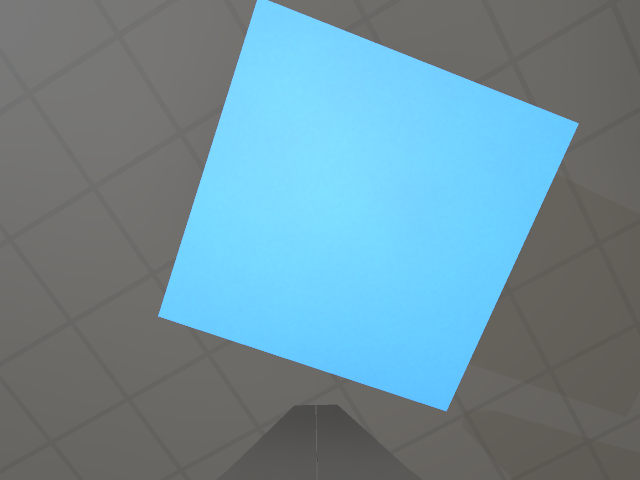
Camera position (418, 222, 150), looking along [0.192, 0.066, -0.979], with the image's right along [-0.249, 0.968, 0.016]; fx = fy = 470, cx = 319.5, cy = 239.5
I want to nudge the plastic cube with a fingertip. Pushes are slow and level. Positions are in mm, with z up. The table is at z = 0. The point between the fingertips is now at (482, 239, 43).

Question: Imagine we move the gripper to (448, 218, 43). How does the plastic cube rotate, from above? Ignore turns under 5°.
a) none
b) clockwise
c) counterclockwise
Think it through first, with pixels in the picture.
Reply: The push goes from (316, 413) to (262, 263).
In the picture, it goes mostly up.
The center of mass is at (348, 202). Projected to the push's height, it's at (352, 209).
The push's line passes left of the center of mass.
Pushing up, left of the center of mass, turns it clockwise.
Answer: b

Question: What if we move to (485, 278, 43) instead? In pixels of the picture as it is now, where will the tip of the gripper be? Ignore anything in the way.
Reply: (456, 454)

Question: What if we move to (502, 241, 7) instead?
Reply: (305, 404)

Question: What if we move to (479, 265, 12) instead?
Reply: (396, 367)

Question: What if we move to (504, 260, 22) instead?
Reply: (361, 451)

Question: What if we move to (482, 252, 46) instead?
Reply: (366, 430)

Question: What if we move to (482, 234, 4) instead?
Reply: (300, 343)
